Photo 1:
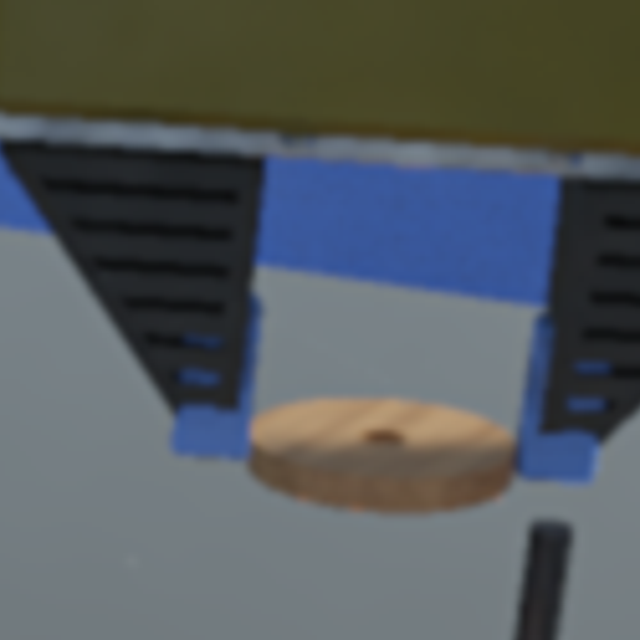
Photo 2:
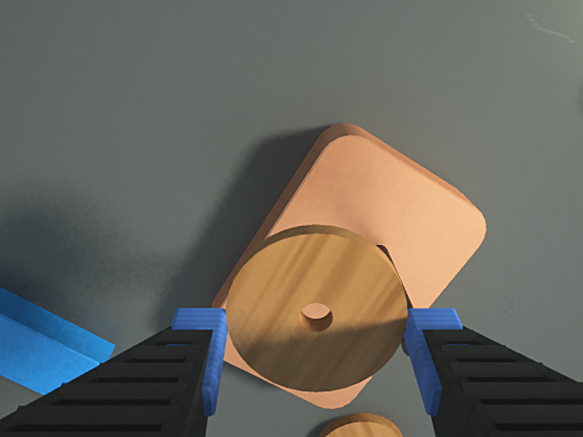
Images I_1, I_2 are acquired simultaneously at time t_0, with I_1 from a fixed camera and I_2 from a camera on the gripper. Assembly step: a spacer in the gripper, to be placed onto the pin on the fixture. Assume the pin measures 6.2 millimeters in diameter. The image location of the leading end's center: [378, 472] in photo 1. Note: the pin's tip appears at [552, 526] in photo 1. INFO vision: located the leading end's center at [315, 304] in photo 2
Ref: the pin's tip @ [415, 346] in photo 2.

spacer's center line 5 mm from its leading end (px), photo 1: [381, 438]
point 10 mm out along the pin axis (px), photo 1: [562, 457]
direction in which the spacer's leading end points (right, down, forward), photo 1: [-0.02, 0.93, 0.36]
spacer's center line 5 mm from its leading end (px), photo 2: [316, 317]
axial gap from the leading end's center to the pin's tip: 1.8 mm
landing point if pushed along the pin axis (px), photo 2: [315, 300]
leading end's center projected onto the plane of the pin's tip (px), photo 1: [377, 484]
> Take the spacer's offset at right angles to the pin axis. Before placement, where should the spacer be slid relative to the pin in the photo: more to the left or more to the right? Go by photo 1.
It should be slid more to the right.
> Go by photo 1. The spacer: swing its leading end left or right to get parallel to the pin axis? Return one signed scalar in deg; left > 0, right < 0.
2
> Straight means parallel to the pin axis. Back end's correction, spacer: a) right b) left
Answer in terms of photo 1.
a
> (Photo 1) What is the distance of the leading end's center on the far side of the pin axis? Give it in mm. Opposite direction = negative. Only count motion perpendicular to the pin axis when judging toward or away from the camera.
8.9
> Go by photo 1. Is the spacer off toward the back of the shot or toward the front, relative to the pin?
Toward the back
